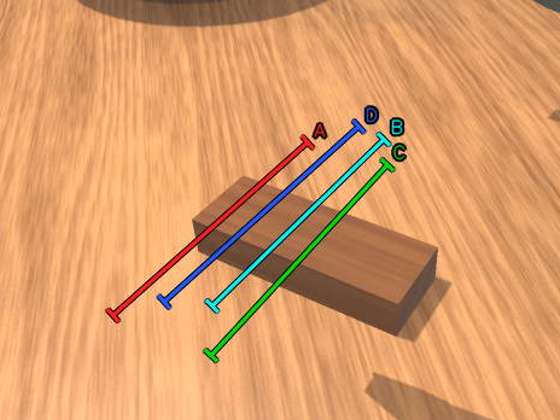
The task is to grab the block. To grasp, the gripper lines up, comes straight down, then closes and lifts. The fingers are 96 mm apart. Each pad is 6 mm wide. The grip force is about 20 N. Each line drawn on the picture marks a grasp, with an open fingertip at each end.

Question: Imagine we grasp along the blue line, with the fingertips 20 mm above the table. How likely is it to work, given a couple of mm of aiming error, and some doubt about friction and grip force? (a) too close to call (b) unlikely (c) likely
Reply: b
